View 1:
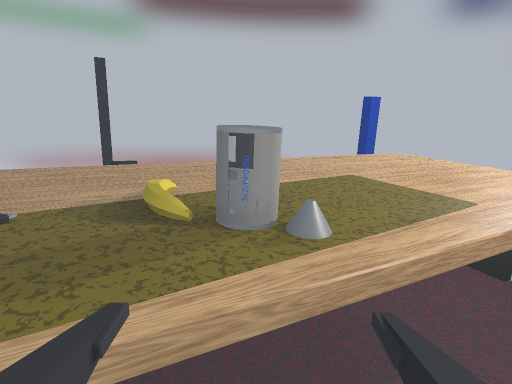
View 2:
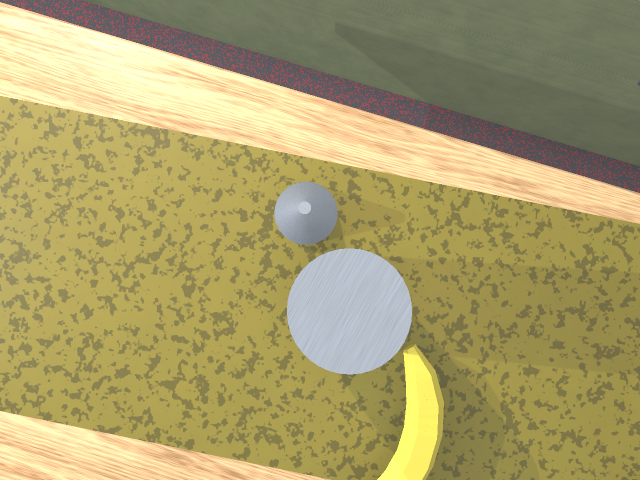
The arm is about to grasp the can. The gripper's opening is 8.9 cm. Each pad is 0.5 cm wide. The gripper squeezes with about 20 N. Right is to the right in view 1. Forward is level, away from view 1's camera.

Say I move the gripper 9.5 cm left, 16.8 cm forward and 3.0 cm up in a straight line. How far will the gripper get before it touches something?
All the way
